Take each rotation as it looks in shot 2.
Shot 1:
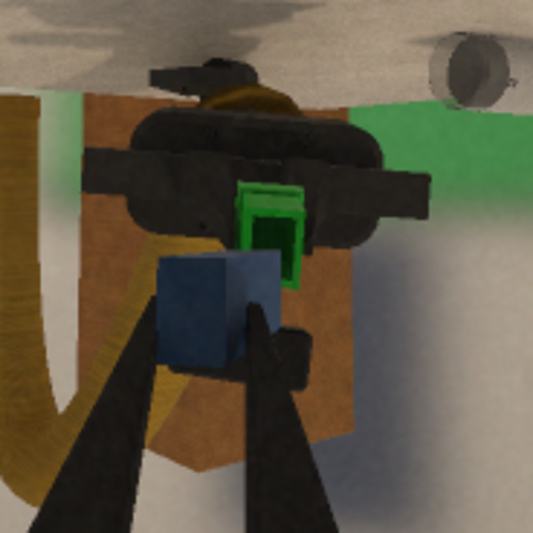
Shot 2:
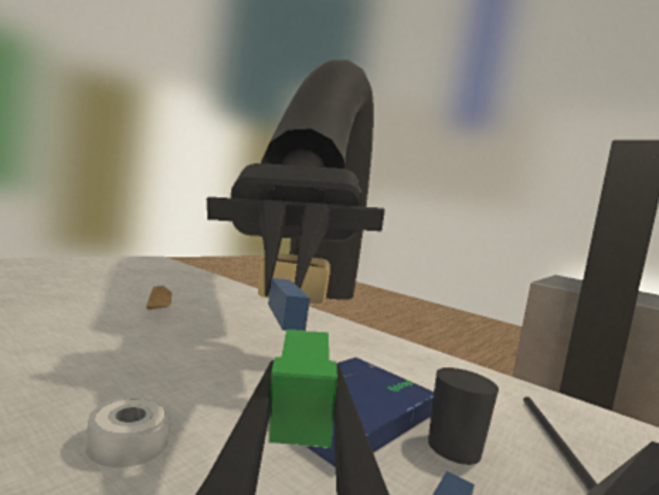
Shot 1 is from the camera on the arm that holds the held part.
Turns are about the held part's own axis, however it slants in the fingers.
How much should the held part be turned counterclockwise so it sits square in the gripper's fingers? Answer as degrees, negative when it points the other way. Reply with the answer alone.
4
